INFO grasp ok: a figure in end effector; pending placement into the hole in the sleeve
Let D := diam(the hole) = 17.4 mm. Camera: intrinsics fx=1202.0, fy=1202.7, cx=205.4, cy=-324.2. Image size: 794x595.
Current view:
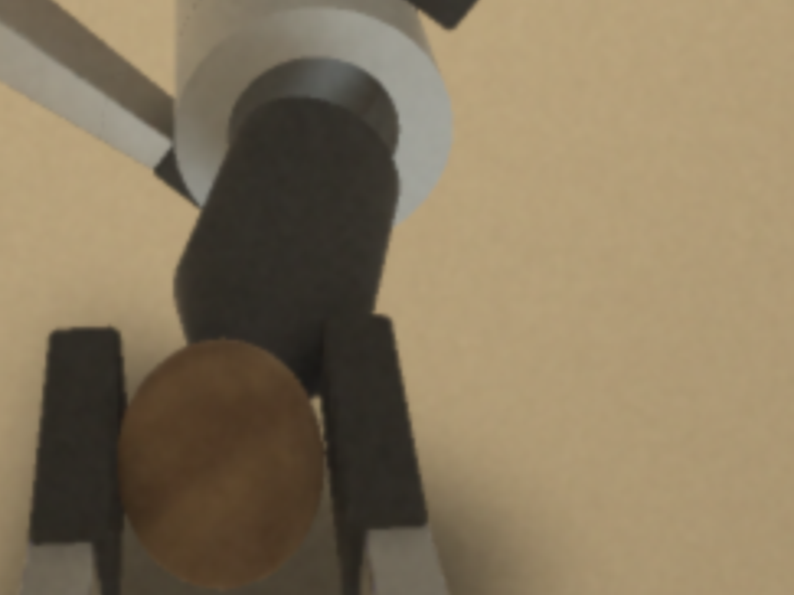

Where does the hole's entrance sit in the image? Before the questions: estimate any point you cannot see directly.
x=313, y=133

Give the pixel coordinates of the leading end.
x=314, y=169

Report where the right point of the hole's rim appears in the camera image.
x=398, y=120

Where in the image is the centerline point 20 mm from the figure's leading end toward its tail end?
x=264, y=323

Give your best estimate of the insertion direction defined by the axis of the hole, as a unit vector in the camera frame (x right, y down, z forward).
[-0.02, -0.25, 0.97]

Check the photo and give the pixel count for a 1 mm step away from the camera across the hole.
8.7

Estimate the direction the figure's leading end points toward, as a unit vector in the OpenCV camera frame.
[0.29, -0.27, 0.92]

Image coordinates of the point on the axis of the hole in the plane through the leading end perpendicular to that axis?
x=316, y=150

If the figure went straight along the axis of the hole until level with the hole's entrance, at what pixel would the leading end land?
x=311, y=152

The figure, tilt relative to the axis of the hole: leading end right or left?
Right

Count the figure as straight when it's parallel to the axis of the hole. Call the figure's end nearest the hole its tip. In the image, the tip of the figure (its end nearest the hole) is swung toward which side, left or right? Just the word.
right

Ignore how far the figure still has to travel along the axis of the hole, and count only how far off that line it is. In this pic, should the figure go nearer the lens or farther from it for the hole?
Nearer

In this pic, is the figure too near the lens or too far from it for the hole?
Too far
